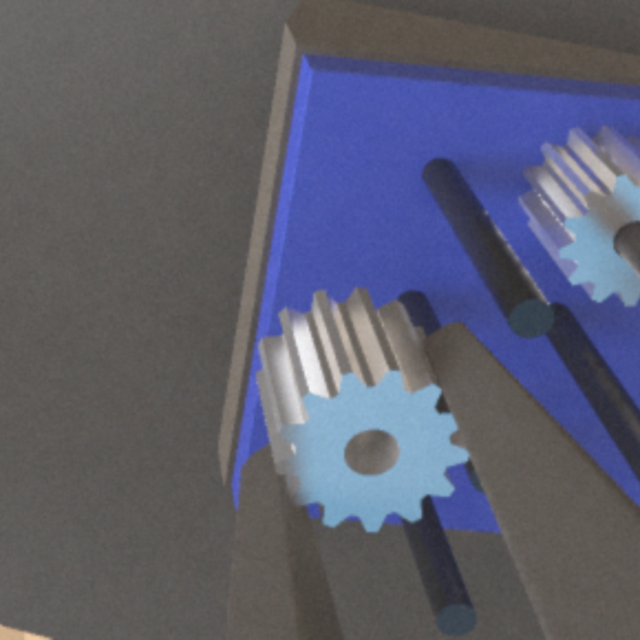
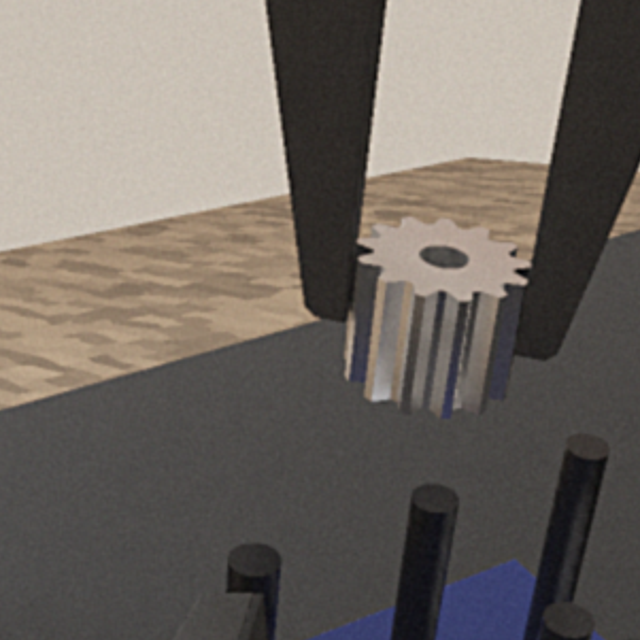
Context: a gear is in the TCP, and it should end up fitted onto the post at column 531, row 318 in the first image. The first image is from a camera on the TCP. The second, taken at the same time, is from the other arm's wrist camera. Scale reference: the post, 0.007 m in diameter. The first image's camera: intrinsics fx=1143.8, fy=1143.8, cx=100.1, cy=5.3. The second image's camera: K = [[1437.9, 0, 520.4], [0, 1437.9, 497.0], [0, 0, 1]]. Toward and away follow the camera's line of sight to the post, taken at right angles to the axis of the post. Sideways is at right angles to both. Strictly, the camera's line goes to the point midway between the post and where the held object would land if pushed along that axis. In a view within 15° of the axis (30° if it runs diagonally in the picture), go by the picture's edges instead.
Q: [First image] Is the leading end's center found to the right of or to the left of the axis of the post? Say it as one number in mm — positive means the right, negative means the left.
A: -29.5
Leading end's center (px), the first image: (341, 362)
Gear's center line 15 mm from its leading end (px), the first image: (362, 424)
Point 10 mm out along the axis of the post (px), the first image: (555, 357)
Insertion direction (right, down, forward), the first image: [0.00, -0.30, 0.95]
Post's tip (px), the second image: (587, 446)
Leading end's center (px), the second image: (427, 372)
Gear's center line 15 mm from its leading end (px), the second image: (439, 291)
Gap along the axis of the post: 0.1 mm
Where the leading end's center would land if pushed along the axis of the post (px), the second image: (427, 373)
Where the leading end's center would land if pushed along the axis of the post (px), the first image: (341, 362)
